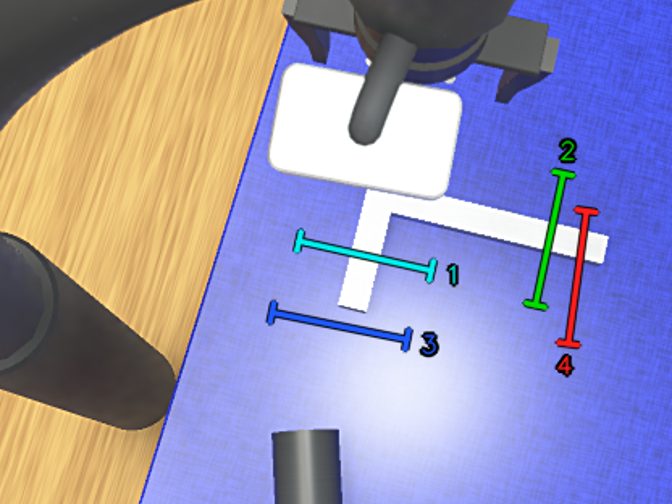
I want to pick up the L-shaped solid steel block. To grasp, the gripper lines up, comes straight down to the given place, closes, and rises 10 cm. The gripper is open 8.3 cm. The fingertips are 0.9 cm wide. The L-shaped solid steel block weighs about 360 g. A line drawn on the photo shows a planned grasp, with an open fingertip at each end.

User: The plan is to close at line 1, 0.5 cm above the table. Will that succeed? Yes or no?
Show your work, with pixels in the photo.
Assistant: Open fingertips: (299, 241) and (431, 270)
Way in: clear.
The fingers overlap it by 0.7 cm from their tips.
Width at the pads: 1.6 cm
Once gripped, the pads press on it head-on.
Weight: about 360 g
Center of mass: (449, 233), 5.3 cm horizontally from the middle of where it's gripped
The pads can hold that.
Answer: Yes
